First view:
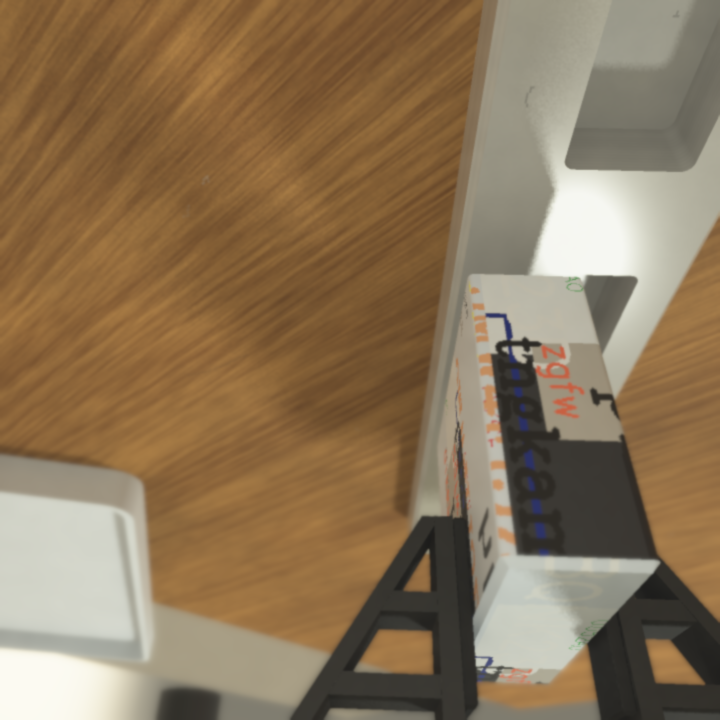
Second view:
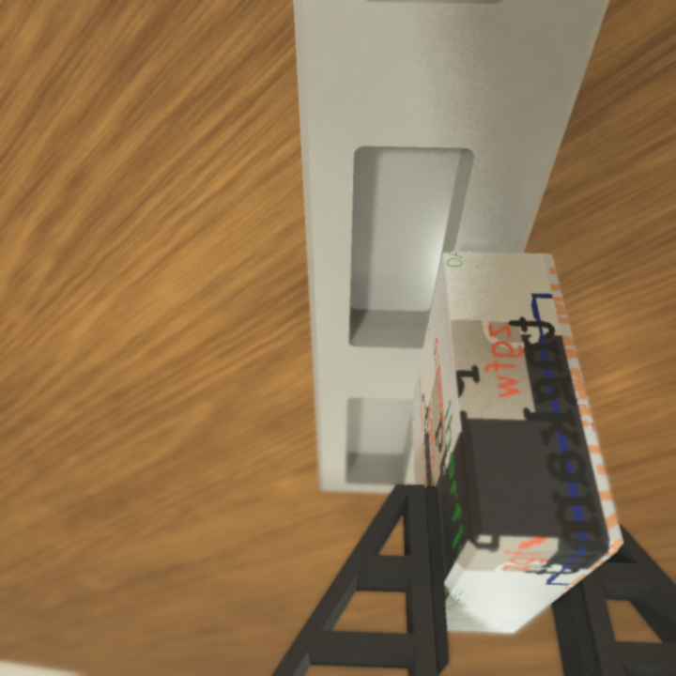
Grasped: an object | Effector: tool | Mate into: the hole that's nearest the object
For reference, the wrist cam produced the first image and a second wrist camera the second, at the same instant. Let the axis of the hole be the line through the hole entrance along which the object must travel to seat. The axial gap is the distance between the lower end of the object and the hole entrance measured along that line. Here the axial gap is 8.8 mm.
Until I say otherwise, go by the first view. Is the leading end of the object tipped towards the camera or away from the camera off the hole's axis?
away
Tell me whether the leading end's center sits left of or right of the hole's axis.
left
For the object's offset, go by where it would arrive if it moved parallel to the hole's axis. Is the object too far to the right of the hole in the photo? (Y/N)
N
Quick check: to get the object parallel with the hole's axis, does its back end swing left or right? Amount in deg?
left, 1°
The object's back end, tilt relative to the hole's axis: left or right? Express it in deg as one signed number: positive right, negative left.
1
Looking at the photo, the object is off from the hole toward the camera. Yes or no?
Yes
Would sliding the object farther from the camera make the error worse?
No
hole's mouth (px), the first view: (550, 365)
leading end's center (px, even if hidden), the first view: (496, 372)
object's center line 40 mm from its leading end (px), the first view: (531, 626)
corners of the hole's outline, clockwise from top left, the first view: (531, 273), (640, 275), (564, 432), (484, 430)
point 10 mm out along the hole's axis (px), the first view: (559, 411)
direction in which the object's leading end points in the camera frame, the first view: [0.03, -0.77, 0.64]
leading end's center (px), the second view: (469, 340)
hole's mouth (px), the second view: (400, 265)
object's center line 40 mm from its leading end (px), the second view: (498, 588)
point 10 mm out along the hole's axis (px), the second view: (402, 310)
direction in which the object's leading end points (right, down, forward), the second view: [0.03, -0.81, 0.59]
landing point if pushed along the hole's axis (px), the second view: (464, 302)
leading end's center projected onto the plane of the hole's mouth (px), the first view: (491, 332)
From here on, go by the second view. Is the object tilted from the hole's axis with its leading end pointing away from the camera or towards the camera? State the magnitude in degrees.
towards, 2°
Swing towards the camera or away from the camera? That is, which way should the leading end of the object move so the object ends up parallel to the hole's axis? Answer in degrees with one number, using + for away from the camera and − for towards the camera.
2
